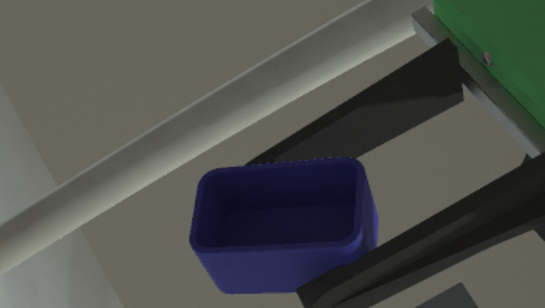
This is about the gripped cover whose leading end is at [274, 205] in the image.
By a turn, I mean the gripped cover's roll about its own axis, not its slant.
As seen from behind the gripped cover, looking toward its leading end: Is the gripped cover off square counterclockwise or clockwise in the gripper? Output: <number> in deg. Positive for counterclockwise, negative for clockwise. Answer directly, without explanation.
31

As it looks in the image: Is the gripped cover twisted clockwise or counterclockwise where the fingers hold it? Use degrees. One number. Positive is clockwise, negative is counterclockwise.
31

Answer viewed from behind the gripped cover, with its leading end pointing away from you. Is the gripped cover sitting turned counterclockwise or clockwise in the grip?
Counterclockwise

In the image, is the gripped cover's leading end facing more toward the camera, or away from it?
Toward
